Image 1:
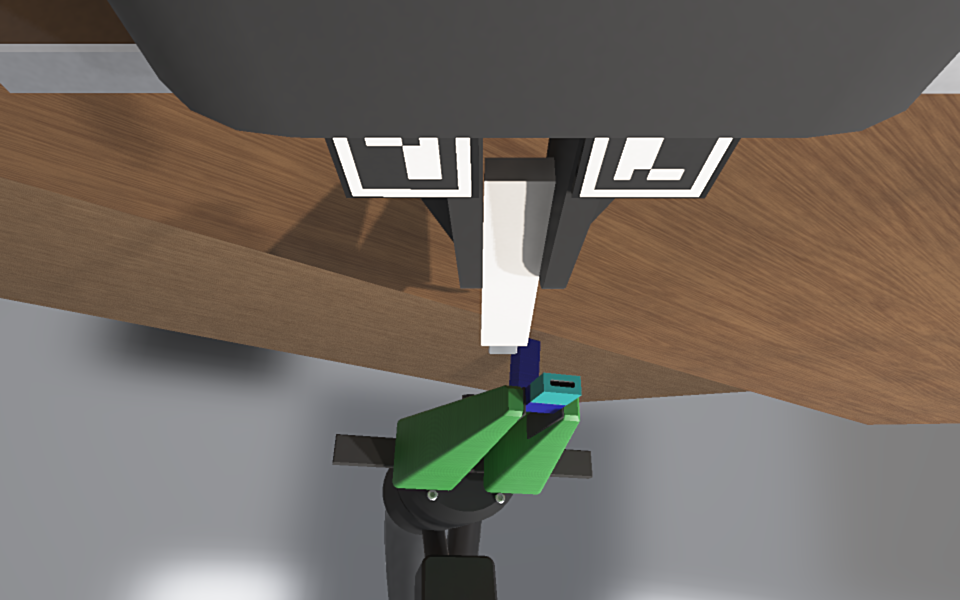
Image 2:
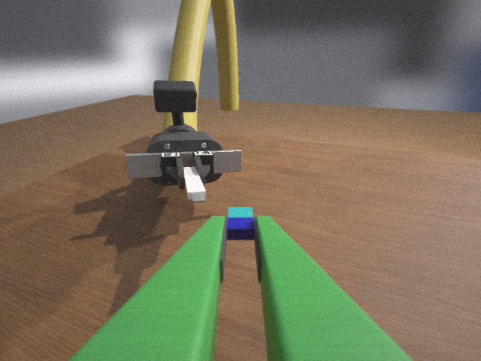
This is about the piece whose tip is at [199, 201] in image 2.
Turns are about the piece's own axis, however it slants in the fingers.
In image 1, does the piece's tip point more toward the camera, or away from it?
away
